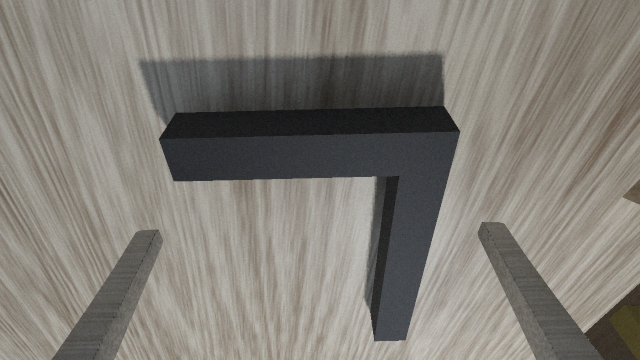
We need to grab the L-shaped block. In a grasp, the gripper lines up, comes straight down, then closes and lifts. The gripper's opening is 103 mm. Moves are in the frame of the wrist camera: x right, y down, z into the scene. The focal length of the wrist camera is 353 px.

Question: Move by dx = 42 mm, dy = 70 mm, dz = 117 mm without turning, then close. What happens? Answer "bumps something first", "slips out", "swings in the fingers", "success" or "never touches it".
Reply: success

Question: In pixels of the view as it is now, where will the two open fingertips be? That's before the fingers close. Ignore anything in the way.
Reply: [306, 313] and [463, 310]
